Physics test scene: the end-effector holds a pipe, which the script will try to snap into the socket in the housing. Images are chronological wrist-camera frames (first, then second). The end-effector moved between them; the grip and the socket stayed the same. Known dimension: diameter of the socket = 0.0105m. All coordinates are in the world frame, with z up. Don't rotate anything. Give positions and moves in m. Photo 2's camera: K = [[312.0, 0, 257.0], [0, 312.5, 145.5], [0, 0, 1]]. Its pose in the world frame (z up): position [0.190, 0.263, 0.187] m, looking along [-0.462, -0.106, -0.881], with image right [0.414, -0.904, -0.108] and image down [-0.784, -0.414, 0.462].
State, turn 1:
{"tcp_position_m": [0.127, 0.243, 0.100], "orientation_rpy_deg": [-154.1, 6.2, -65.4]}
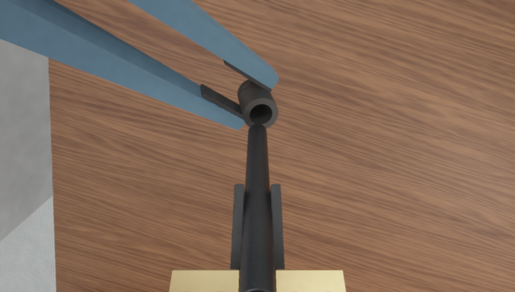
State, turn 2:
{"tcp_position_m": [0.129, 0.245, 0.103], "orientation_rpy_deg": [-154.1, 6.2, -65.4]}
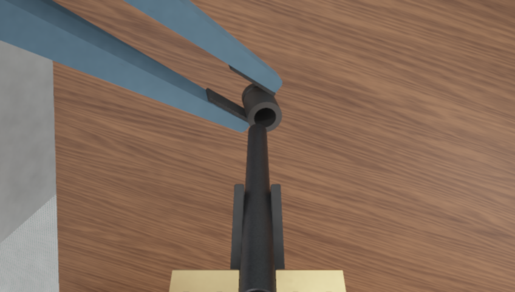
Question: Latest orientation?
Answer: [-154.1, 6.2, -65.4]
